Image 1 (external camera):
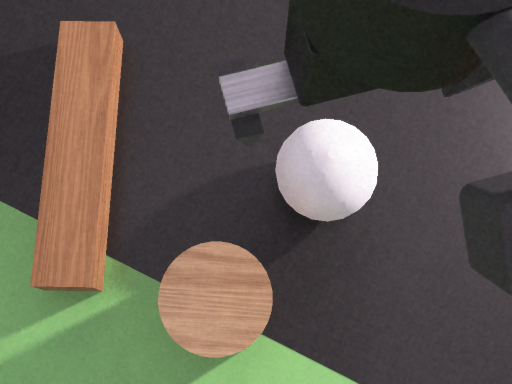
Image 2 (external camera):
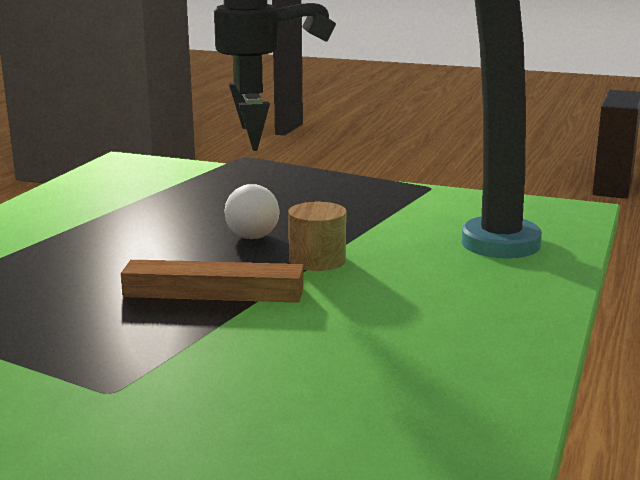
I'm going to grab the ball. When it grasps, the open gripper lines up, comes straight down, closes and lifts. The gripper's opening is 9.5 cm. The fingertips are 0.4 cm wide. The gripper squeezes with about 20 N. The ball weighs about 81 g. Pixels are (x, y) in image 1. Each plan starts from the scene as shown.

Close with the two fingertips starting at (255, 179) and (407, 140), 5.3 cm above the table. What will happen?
It slips out of the fingers as they lift.

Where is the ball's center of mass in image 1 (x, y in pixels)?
(326, 170)

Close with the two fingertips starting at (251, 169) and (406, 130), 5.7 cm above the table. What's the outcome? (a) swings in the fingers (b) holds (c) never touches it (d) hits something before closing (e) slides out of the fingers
e
